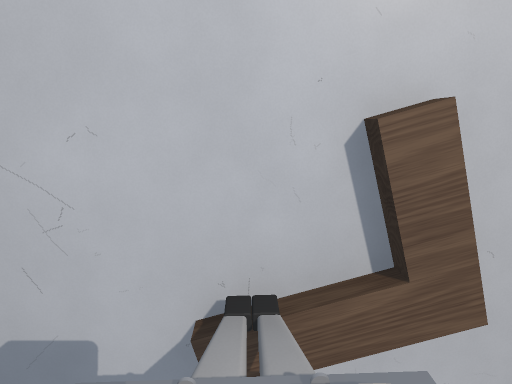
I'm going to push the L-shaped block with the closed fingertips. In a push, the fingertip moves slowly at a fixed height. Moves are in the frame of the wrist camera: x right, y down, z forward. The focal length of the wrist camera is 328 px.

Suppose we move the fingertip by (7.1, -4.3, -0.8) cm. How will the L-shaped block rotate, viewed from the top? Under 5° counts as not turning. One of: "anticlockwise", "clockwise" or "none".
clockwise

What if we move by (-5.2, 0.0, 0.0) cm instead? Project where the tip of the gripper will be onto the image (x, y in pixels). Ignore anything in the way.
(132, 303)

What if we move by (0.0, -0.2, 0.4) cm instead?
(251, 295)
